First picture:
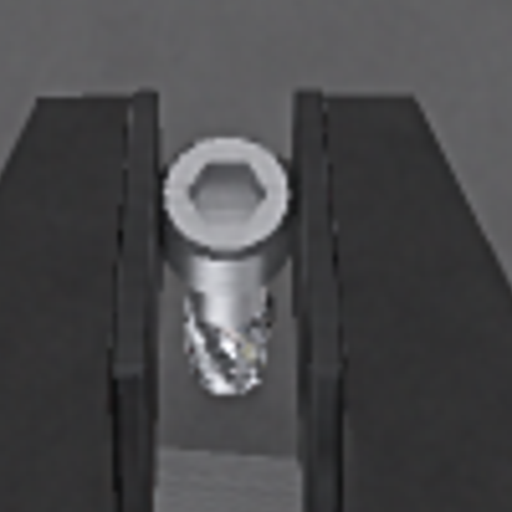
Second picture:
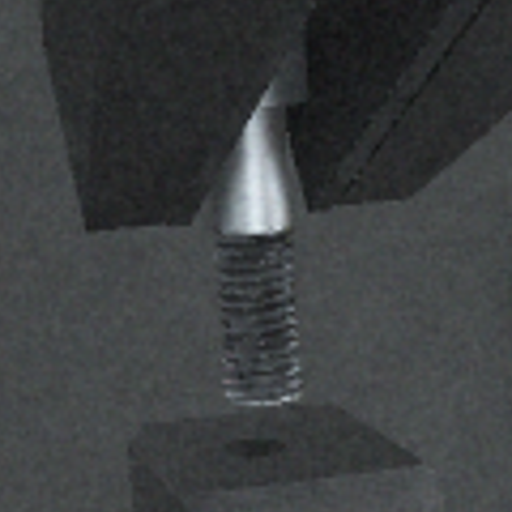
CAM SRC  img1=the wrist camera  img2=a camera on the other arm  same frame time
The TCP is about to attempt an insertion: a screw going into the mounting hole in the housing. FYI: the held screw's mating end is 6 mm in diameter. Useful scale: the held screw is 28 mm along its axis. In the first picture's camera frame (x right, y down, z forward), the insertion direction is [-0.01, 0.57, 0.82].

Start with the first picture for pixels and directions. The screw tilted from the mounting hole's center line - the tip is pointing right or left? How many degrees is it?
0°
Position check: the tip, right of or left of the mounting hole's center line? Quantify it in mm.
0 mm
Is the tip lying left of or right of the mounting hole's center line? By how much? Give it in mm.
0 mm
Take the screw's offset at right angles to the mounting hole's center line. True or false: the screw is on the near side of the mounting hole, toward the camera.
True
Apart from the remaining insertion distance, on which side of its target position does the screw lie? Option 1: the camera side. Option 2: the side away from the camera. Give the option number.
1
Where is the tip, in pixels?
(227, 359)
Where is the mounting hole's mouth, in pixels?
(232, 309)
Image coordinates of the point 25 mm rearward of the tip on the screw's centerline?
(226, 212)
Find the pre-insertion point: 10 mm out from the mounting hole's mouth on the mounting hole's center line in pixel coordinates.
(232, 253)
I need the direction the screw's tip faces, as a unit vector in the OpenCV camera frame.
[-0.01, 0.56, 0.83]
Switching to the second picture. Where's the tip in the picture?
(263, 397)
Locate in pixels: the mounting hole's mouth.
(243, 448)
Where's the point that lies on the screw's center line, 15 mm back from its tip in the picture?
(250, 199)
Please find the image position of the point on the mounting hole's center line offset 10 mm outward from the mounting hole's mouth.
(235, 324)
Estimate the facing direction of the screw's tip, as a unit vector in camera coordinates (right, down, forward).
[0.06, 0.97, 0.24]
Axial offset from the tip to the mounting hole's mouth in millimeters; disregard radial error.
5 mm
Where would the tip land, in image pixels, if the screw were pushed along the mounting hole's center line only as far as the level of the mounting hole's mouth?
(267, 466)
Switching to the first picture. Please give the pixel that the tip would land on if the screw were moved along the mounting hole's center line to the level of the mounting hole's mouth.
(227, 387)
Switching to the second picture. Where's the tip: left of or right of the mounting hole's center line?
right
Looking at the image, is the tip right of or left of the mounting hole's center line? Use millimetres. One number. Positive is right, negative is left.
2
